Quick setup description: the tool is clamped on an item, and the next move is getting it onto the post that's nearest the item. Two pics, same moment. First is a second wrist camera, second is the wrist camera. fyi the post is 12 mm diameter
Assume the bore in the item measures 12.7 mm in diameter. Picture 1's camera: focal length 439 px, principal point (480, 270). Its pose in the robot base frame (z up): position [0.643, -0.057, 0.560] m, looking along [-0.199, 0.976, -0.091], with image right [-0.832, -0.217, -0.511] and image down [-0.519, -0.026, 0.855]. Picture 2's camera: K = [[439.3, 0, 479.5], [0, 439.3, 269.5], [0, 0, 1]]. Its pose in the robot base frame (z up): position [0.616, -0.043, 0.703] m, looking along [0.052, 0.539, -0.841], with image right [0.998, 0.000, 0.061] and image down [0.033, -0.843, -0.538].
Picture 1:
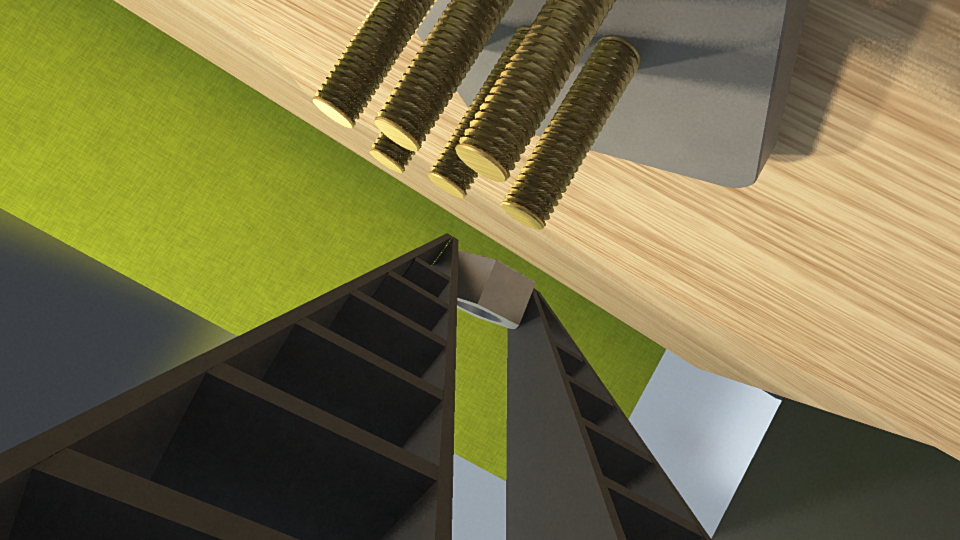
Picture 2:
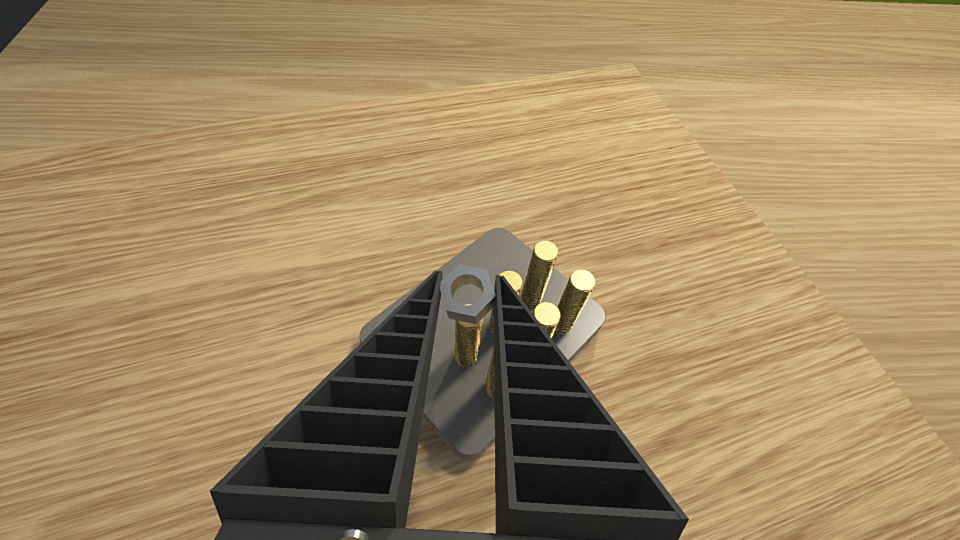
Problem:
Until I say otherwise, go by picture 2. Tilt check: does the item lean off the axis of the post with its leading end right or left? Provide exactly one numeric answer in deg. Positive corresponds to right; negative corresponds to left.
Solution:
5

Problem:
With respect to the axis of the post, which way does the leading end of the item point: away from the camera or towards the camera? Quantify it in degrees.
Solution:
away, 9 deg

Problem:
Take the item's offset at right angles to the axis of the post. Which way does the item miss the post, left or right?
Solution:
left
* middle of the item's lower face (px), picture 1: (493, 270)
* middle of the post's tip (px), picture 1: (521, 217)
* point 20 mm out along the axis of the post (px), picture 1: (477, 290)
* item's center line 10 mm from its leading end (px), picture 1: (477, 310)
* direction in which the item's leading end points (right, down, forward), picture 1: [0.39, -0.90, 0.21]
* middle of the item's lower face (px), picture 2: (468, 299)
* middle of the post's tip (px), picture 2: (469, 315)
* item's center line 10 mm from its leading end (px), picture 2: (466, 289)
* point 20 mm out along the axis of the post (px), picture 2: (471, 292)
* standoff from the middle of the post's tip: 14.0 mm
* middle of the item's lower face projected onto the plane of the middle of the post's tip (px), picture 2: (467, 315)
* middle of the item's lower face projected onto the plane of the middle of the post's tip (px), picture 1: (524, 219)

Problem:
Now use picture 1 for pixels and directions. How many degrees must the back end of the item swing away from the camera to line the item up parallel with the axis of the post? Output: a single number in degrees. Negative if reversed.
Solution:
7

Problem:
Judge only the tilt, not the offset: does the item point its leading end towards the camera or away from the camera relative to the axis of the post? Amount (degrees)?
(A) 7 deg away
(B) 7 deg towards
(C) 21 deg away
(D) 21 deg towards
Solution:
A
